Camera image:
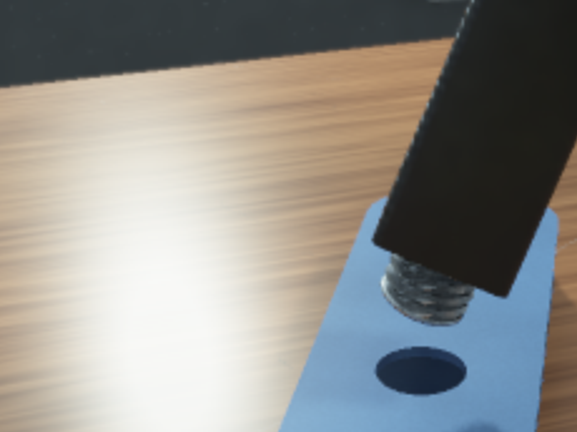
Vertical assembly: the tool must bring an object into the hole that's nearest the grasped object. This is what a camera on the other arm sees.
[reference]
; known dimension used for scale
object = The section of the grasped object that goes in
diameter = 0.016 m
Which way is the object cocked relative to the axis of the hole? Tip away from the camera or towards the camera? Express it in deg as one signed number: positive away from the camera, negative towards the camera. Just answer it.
2
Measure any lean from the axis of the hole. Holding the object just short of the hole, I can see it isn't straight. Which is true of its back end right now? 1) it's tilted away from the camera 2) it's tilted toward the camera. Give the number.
2
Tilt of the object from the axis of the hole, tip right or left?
left
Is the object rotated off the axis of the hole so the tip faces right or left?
left
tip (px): (421, 301)
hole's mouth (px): (421, 370)
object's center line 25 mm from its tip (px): (476, 173)
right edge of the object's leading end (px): (460, 313)
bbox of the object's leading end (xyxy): [382, 276, 460, 326]
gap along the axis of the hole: 14.0 mm
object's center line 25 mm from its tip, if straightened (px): (422, 160)
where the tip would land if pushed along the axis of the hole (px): (421, 370)
